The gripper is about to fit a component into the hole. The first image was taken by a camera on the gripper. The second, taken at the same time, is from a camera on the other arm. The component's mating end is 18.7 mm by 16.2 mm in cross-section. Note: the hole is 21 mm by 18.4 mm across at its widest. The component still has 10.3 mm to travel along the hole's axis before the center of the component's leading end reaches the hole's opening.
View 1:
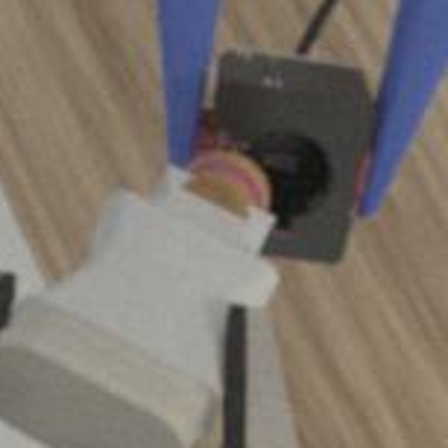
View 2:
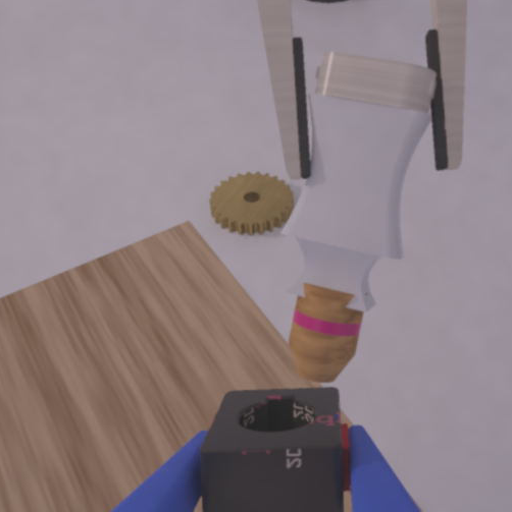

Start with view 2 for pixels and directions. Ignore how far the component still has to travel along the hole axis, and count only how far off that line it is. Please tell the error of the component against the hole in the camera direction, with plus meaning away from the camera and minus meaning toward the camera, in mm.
-4 mm

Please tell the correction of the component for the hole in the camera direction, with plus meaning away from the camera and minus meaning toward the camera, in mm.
+4 mm
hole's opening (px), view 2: (277, 414)
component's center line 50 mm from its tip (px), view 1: (146, 317)
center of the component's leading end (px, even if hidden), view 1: (234, 177)
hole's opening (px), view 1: (282, 177)
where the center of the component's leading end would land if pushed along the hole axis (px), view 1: (235, 155)

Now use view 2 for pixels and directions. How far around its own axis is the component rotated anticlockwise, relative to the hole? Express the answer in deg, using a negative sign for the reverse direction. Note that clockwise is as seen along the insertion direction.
-14

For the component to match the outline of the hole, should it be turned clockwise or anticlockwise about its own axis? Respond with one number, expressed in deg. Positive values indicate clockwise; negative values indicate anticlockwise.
-14

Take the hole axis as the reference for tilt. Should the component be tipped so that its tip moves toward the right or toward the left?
Its tip should move toward the right.

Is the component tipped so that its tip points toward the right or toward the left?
Its tip points toward the left.
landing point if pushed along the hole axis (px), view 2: (317, 418)

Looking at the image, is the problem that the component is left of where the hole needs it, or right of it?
It's right of it.

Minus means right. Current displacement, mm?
-10 mm
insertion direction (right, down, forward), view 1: [0.11, -0.33, 0.94]
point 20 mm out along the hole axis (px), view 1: (286, 224)
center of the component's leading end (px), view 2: (316, 375)
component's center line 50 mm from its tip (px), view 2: (357, 168)
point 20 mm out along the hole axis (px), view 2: (274, 333)
